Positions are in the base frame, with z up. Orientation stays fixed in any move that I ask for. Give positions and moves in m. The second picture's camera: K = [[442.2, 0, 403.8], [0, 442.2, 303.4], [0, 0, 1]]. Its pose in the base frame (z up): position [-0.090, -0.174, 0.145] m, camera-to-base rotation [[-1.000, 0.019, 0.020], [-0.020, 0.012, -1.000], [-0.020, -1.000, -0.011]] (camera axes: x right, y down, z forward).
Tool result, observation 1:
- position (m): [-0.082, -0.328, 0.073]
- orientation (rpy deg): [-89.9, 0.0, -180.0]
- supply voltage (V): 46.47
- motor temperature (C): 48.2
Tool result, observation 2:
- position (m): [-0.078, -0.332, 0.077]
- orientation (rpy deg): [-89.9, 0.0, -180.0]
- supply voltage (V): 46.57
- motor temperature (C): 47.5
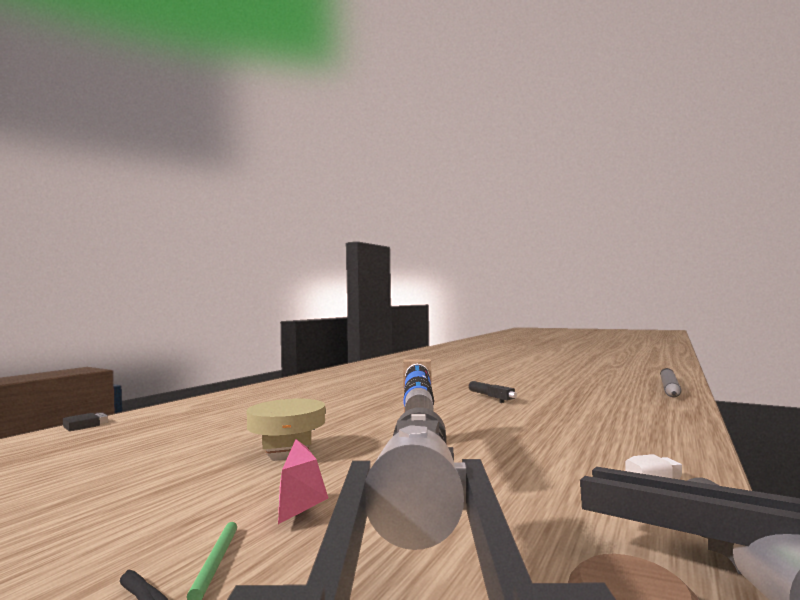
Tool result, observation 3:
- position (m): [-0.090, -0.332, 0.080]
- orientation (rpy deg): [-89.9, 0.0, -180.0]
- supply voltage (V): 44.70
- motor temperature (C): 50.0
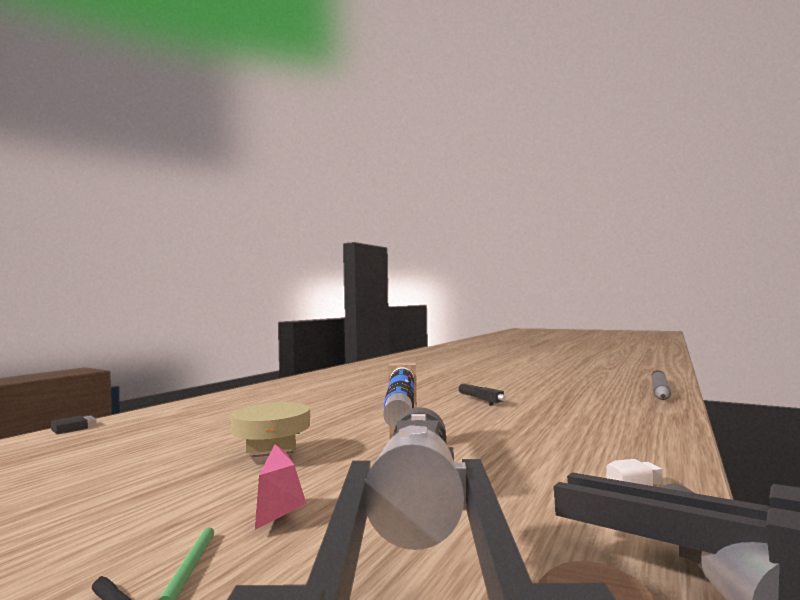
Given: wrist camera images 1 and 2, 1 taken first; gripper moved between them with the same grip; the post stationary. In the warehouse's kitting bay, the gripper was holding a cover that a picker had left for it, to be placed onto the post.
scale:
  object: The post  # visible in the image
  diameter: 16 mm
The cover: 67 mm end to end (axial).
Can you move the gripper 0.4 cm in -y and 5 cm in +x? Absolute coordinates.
[-0.040, -0.336, 0.080]

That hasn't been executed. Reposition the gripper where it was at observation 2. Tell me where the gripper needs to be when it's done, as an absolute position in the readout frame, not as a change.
[-0.078, -0.332, 0.077]
